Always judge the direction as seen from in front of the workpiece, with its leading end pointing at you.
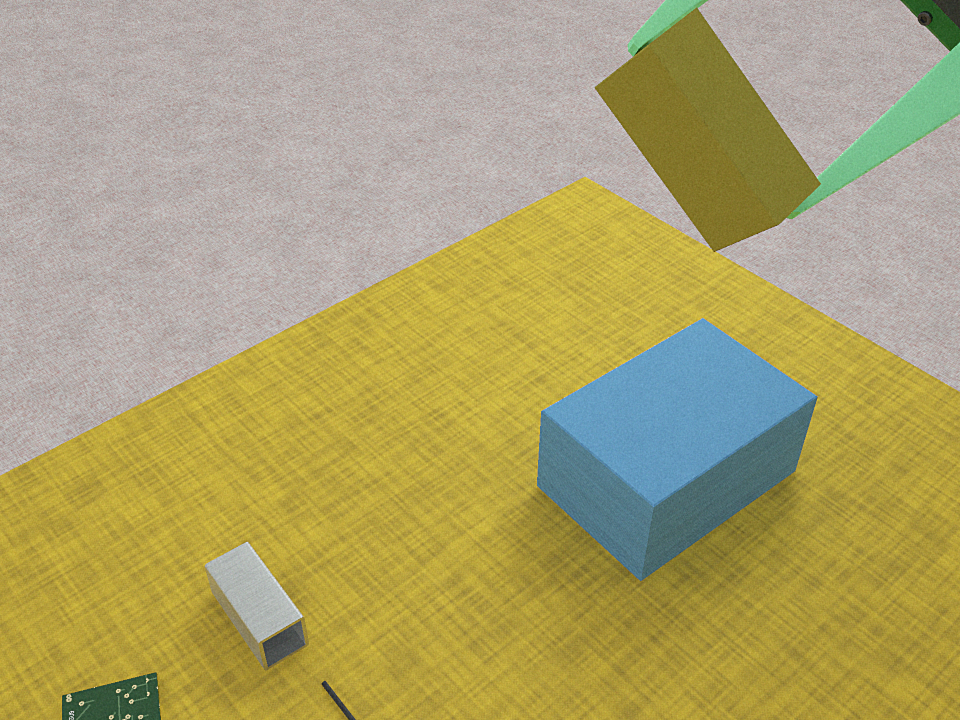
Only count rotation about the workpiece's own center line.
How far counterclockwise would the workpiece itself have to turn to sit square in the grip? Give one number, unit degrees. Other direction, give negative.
12
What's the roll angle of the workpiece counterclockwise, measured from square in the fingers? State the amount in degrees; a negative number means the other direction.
-12
